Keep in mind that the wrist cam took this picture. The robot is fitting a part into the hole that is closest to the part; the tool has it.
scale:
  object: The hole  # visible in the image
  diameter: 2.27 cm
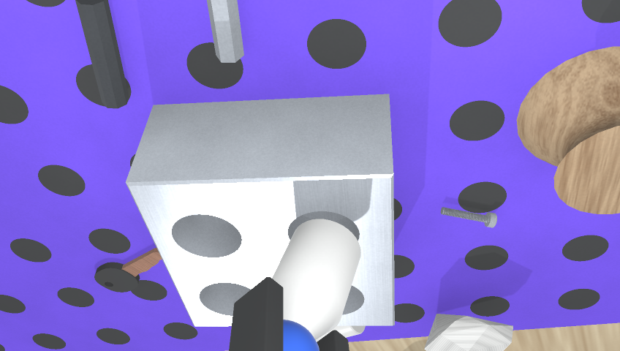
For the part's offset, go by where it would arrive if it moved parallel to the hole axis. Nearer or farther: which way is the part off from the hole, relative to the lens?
Nearer
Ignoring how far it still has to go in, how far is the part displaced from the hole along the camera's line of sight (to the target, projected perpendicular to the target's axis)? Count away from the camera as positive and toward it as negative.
-3 mm
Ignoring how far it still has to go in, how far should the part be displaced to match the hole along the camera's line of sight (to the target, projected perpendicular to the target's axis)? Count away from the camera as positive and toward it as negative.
+3 mm
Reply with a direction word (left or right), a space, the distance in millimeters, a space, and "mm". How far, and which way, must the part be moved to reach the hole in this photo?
left 1 mm
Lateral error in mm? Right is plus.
1 mm
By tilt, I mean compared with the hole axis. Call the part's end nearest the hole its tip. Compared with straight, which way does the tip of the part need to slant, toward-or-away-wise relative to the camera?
Toward the camera
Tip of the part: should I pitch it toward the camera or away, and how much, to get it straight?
Toward, 12.9°
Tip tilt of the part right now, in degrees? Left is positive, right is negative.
-12.8°
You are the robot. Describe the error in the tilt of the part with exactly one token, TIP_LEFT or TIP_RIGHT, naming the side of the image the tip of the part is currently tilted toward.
TIP_RIGHT
